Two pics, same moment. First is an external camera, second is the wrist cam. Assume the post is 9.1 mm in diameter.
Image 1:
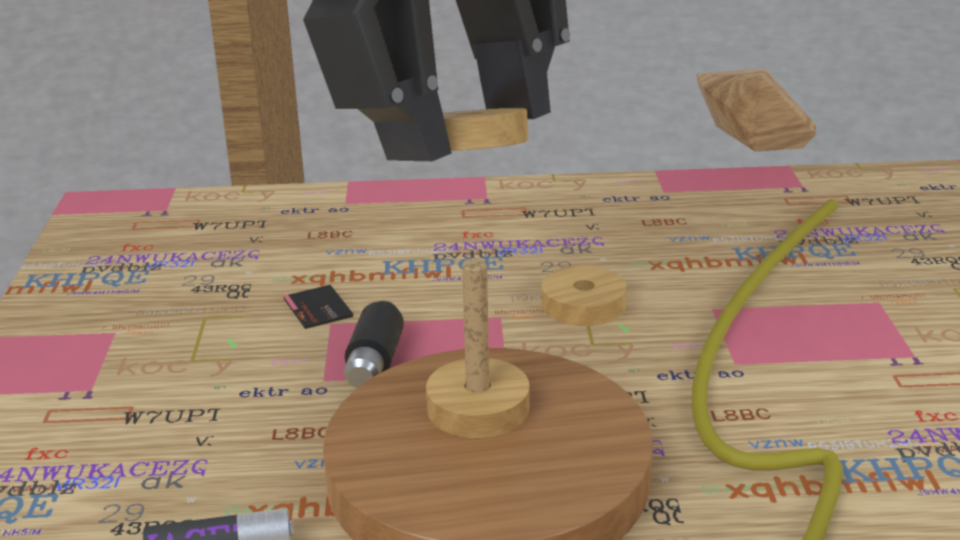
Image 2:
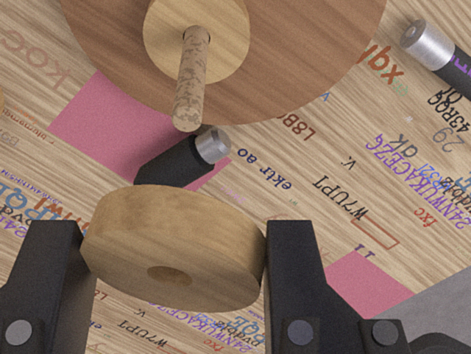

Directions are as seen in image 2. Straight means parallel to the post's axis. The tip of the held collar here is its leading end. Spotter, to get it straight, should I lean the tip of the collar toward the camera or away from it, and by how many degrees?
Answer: Away from the camera, 16°
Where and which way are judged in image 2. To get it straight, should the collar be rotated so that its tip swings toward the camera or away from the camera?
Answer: Away from the camera
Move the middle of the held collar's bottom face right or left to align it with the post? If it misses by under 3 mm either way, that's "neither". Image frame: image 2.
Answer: neither
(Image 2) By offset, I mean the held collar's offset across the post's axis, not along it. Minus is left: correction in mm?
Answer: -2.1 mm
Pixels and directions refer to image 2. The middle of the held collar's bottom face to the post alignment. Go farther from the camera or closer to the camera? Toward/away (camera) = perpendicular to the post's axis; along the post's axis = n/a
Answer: farther
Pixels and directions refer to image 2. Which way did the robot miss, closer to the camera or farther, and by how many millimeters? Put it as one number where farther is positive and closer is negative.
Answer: -2.6 mm
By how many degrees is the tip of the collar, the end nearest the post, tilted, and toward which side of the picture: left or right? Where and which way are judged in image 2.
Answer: 8° to the right
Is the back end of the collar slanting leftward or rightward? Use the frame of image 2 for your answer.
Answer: It slants leftward.
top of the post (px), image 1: (474, 263)
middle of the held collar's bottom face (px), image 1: (470, 144)
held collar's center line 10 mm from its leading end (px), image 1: (468, 115)
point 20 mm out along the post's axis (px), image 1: (473, 213)
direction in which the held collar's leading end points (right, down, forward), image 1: [0.07, 0.98, 0.18]
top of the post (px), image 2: (186, 120)
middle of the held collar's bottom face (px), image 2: (181, 233)
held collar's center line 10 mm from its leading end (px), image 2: (170, 273)
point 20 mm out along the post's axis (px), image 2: (180, 163)
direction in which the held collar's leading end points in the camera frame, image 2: [0.18, -0.82, 0.55]
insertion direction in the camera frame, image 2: [0.00, -0.66, 0.75]
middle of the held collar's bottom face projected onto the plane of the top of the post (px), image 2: (194, 114)
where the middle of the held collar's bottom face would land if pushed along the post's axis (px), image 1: (474, 267)
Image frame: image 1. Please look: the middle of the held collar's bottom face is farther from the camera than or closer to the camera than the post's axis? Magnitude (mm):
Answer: closer, 3.3 mm
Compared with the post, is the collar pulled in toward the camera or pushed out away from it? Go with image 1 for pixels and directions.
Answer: Pulled in
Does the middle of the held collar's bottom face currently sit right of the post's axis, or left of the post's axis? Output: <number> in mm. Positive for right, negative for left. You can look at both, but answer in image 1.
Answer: -0.2
